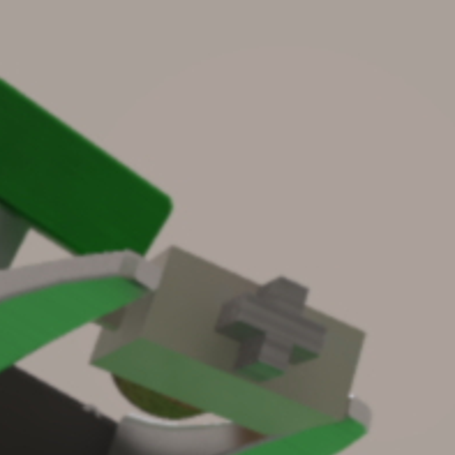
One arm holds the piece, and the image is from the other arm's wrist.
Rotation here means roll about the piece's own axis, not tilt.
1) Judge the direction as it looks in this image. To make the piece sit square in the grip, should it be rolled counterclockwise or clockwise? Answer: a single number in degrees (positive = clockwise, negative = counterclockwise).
4.5
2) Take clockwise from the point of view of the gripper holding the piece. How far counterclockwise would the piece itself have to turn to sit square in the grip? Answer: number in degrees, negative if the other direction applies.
4.5
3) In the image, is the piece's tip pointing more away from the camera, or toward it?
Toward
